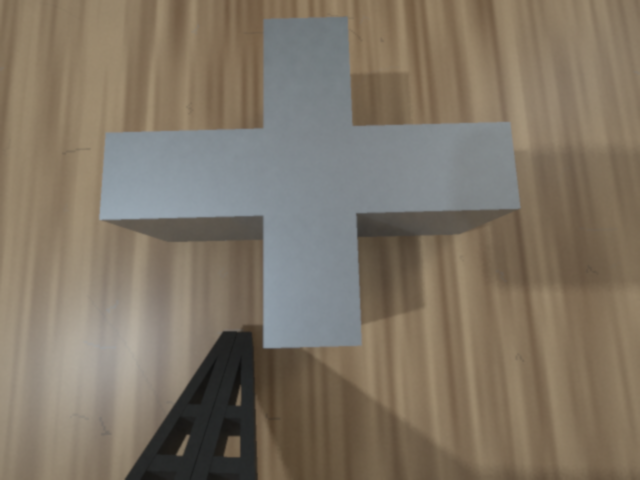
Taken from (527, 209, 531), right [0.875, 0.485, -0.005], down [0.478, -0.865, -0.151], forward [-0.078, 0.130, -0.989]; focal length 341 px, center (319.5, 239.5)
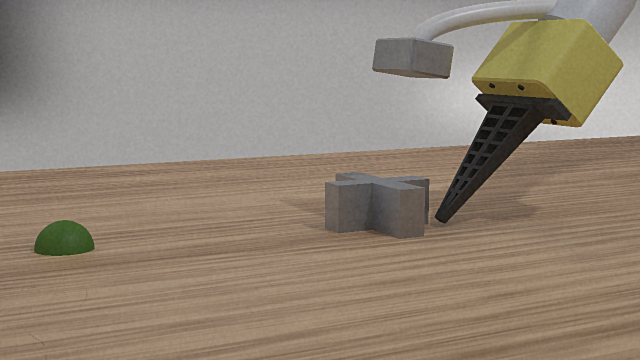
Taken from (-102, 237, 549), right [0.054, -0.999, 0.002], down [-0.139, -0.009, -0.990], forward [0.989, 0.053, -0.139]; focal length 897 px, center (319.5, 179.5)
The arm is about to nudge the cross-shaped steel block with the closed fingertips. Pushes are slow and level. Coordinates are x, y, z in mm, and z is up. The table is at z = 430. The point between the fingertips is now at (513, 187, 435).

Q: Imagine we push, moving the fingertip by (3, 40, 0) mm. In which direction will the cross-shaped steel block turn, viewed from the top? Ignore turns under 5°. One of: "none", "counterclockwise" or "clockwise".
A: counterclockwise

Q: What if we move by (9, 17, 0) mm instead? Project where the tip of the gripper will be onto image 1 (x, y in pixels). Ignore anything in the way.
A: (297, 300)
